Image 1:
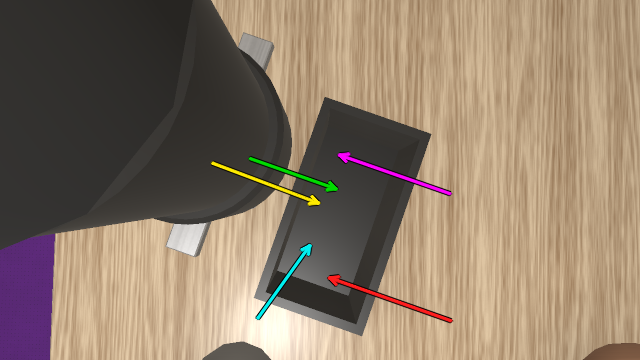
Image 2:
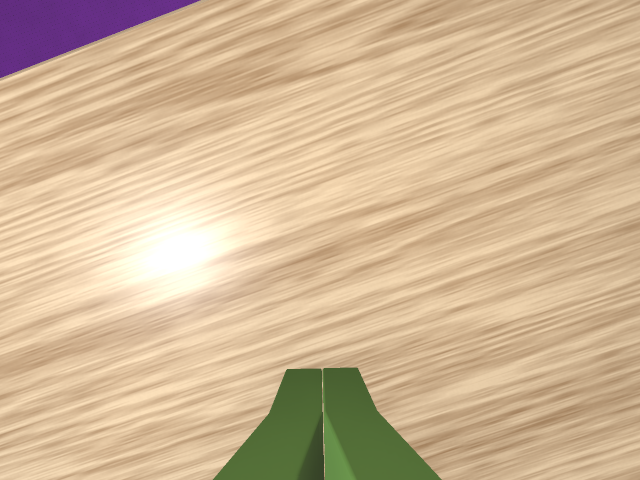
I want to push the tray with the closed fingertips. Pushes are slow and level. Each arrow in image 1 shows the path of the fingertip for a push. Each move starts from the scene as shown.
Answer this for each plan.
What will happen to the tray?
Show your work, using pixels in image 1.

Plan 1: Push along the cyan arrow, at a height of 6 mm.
Center of mass: (339, 212)
Path: (257, 318) to (309, 245)
Looking along the push, its line passes 2 mm left of the center of mass.
That leaves almost no lever to turn it.
Answer: It slides along with almost no turn.

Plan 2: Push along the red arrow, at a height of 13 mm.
Center of mass: (339, 212)
Path: (450, 320) to (329, 277)
Looking along the push, its line passes 35 mm left of the center of mass.
Pushing on the left turns it clockwise.
Answer: It slides, and turns clockwise by about 25° (seen from above).
